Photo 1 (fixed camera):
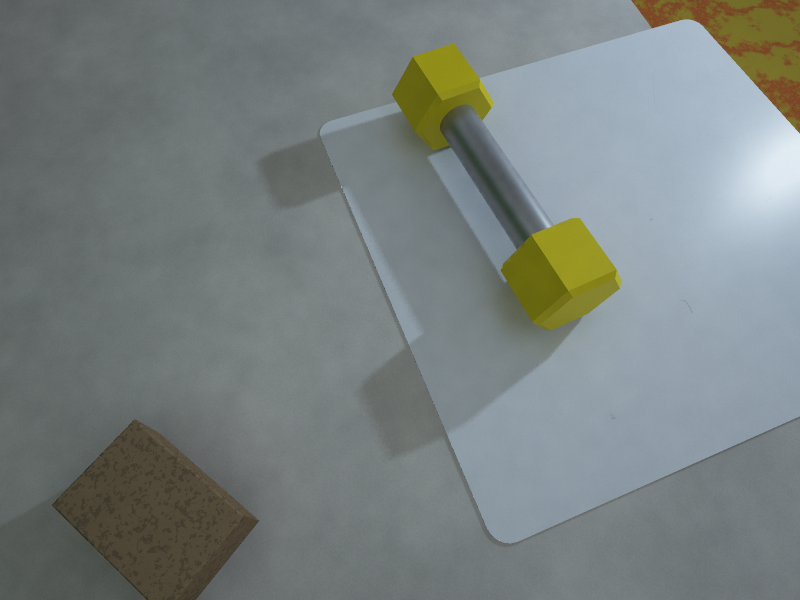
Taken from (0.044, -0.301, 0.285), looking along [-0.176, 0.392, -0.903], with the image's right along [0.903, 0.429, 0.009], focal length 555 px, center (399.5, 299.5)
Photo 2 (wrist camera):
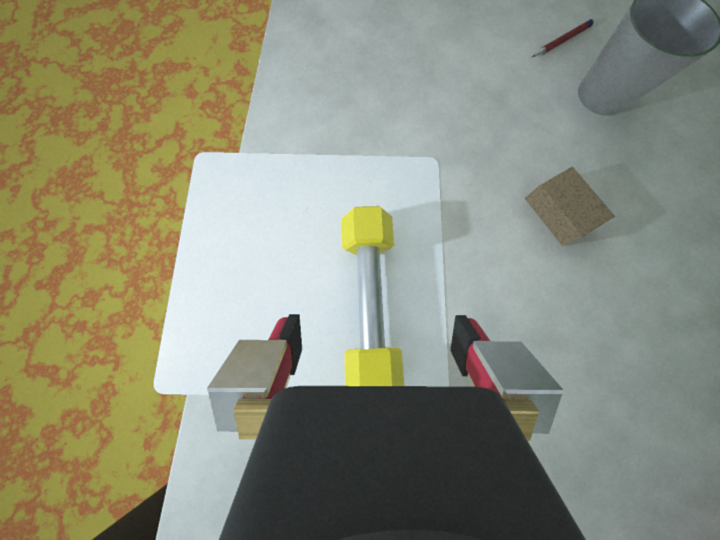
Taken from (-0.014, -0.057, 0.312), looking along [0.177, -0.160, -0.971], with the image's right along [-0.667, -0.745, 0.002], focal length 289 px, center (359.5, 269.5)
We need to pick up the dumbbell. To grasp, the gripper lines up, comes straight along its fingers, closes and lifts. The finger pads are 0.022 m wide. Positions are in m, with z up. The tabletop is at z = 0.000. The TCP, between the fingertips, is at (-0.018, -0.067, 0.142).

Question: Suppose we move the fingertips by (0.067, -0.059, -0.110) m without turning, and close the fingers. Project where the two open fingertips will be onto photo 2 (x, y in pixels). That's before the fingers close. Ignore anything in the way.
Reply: (325, 245) and (410, 246)

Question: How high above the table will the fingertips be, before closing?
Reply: 0.032 m

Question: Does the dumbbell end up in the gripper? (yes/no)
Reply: no

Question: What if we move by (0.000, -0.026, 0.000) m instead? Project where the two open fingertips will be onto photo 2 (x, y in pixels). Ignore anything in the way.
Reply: (335, 302) and (482, 303)

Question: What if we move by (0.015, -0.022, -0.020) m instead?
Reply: (319, 293) and (450, 294)

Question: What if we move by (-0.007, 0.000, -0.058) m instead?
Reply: (321, 340) and (434, 341)
